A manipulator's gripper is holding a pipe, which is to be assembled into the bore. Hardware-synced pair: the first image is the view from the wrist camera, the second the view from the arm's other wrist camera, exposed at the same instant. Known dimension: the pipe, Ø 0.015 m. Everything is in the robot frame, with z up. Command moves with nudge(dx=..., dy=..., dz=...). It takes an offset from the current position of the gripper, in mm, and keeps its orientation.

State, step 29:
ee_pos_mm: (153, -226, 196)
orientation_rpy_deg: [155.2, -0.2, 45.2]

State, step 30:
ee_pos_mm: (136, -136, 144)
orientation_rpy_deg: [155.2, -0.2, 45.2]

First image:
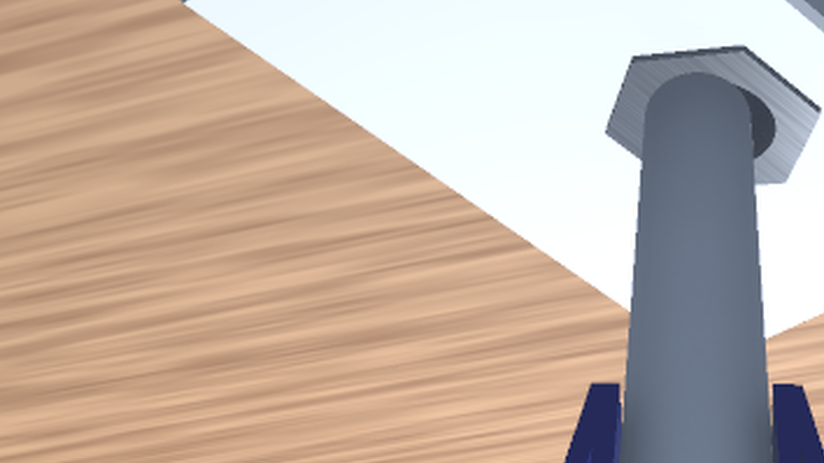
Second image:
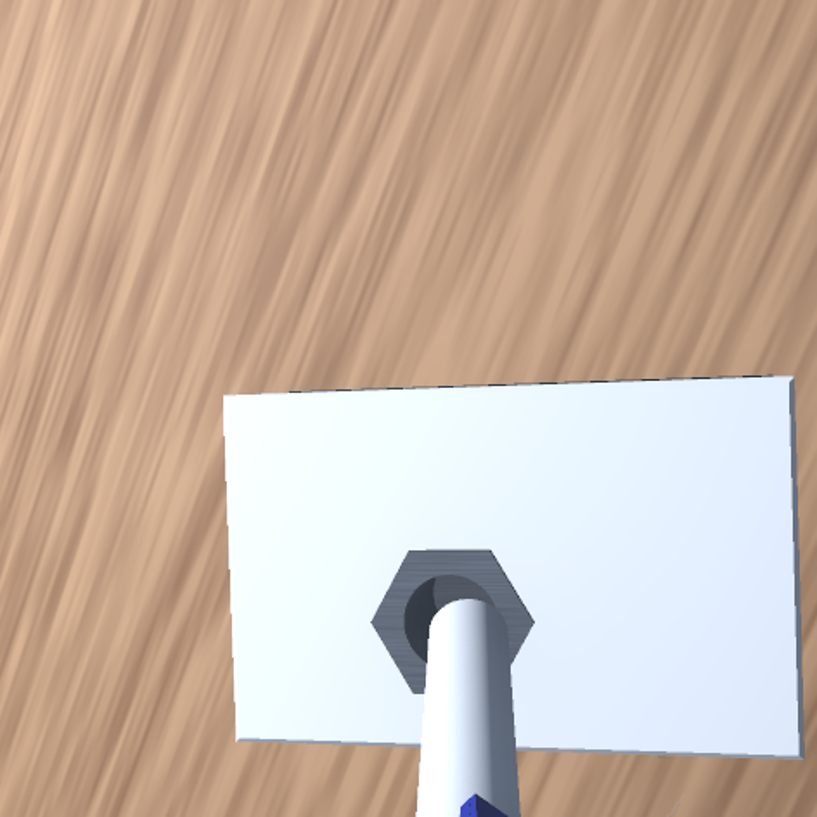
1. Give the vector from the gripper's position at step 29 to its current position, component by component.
(-17, 90, -52)
